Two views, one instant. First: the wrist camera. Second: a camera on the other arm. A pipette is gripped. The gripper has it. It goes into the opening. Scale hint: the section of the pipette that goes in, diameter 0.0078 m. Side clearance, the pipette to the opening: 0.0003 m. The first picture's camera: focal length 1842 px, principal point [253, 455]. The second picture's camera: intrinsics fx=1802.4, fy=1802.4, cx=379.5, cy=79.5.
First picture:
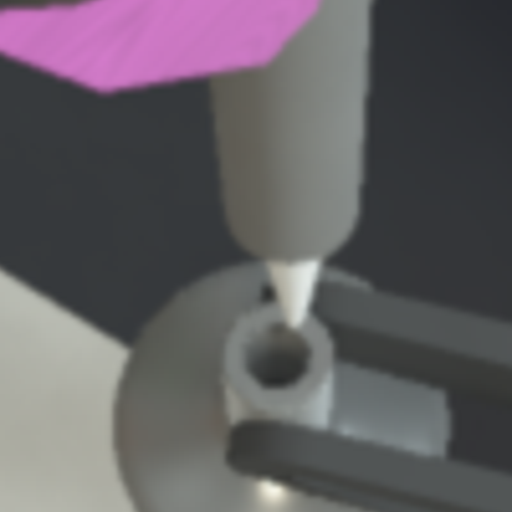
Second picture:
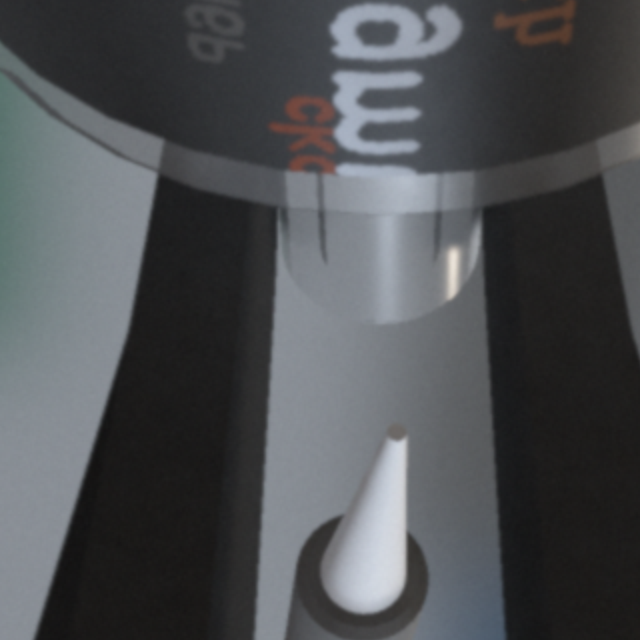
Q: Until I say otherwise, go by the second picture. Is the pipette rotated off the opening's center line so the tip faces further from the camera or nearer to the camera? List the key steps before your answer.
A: Tip at [396, 432]
30 mm back along its center line: [362, 575]
If it were straight, that would be at [394, 585]
The difference has a component of 9.4 px further from the camera
At about 10.49 px/mm, that's 9.4 / 10.49 = 0.9 mm
Its rear end leans asin(0.9 / 30) = 2° that way, so its tip points nearer to the camera
So: Nearer

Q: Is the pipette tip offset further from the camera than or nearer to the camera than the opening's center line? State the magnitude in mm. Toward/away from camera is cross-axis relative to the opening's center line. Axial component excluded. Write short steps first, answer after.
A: The second picture: tip at [396, 432], opening at [380, 241]
The first picture: tip at [294, 320], opening at [276, 356]
Let g be the gap along the axis, d the offset away from the second picture's camera, and s the offset to the right in the second picture
s ≈ 1.3 mm
In the second picture it looks 14.9 mm out along the axis: 0.55 g - 0.84 d + 0.01 s = 14.9
In the first picture it looks 2.0 mm across the axis (right is positive): -0.97 d - 0.23 s = 2.0
Solving: g = 23.4 mm, d = -2.4 mm
So: 2.4 mm nearer

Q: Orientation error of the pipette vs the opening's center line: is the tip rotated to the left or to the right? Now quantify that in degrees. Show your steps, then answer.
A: Tip at [396, 432]
30 mm back along its center line: [362, 575]
If it were straight, that would be at [394, 585]
The difference has a component of 32.0 px to the left
At about 10.96 px/mm, that's 32.0 / 10.96 = 2.9 mm
Its rear end leans asin(2.9 / 30) = 6° that way, so its tip points to the right
So: 6 deg right
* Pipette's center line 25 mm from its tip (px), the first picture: [292, 225]
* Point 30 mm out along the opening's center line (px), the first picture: [274, 287]
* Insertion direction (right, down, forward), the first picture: [0.02, 0.19, 0.98]
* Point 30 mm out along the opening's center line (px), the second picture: [379, 442]
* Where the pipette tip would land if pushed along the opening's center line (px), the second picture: [399, 271]
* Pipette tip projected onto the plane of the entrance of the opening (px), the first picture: [294, 370]

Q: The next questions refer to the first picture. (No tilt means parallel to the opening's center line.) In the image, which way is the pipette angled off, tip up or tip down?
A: Tip down

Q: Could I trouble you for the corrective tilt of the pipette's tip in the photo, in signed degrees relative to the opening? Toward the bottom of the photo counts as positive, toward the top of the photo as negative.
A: -6°
